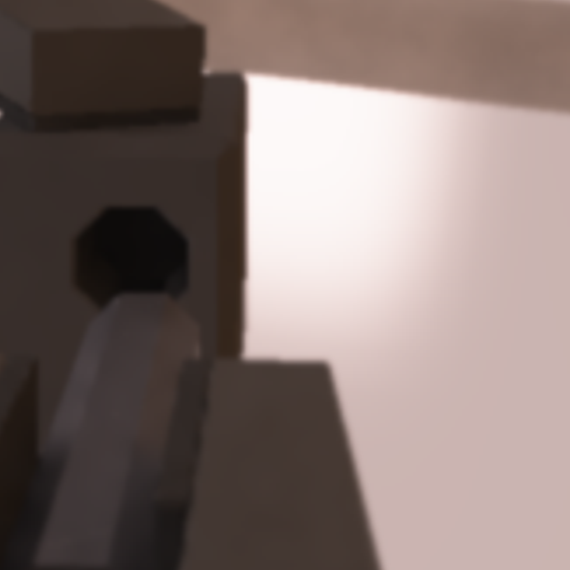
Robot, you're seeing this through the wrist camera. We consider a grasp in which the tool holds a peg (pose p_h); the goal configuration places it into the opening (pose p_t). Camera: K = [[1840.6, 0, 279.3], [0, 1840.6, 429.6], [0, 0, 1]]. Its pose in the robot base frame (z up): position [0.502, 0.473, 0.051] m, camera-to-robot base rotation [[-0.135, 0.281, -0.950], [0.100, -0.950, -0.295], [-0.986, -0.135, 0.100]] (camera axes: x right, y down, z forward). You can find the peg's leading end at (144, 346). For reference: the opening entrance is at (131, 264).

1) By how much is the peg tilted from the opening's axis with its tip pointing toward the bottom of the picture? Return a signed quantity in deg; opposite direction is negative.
-1
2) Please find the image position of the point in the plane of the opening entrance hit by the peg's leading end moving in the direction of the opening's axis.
(158, 299)
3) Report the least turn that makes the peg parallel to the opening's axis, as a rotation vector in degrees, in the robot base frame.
[0, -1, 1]
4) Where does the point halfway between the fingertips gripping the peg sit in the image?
(111, 485)
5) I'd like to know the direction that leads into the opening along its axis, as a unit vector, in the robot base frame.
[-0.99, 0.00, 0.13]
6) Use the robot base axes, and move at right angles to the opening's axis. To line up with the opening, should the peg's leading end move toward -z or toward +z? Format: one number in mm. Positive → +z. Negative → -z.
3.2
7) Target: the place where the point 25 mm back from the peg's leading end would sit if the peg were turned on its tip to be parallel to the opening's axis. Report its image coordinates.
(123, 418)
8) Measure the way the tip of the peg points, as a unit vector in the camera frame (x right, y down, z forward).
[0.00, -0.31, 0.95]
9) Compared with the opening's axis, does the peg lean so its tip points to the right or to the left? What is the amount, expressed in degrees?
0°
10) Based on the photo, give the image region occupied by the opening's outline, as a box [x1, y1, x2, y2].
[74, 207, 189, 320]
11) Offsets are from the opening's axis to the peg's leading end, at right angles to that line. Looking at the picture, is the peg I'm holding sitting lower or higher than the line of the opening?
lower
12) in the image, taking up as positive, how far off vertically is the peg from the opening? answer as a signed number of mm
-4.0 mm
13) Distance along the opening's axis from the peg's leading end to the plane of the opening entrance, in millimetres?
Unclear when looking along the axis: roughly 6 to 28 mm. A look from the side would settle it.
